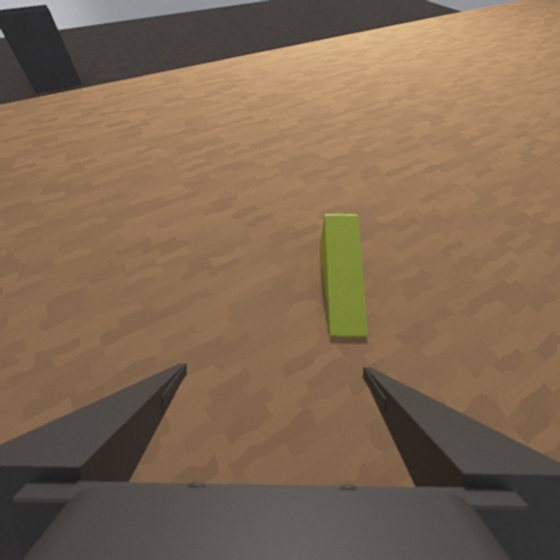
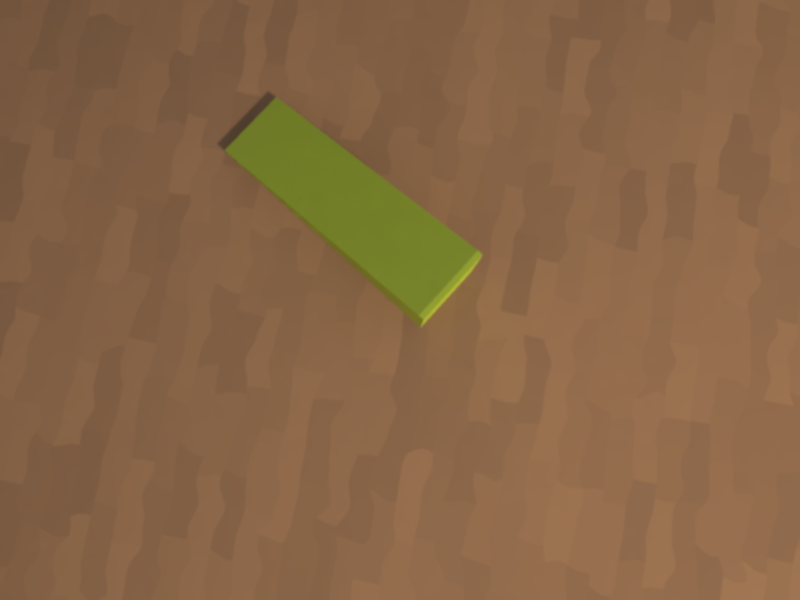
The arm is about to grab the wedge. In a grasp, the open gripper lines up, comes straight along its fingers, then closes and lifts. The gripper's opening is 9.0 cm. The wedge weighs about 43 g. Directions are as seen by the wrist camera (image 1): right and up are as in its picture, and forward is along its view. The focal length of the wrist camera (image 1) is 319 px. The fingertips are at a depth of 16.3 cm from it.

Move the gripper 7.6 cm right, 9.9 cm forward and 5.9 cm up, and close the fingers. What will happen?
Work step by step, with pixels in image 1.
Open fingertips: (314, 263) and (423, 266)
Their height above the table: 1.0 cm
Way in: clear.
The fingers overlap it by 1.6 cm from their tips.
Width at the pads: 2.7 cm
Once gripped, the pads press on it head-on.
Weight: about 43 g
Center of mass: (341, 263)
The pads can hold that.
Answer: It's held firmly, and lifts cleanly.

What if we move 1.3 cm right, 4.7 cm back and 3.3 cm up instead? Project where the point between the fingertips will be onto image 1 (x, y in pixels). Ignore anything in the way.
(309, 317)

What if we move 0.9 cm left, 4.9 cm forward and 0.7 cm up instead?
(262, 339)

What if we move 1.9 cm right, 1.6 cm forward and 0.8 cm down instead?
(309, 376)

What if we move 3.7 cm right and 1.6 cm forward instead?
(341, 362)

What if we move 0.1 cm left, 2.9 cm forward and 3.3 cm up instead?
(273, 301)

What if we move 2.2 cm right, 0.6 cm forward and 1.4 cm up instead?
(316, 340)
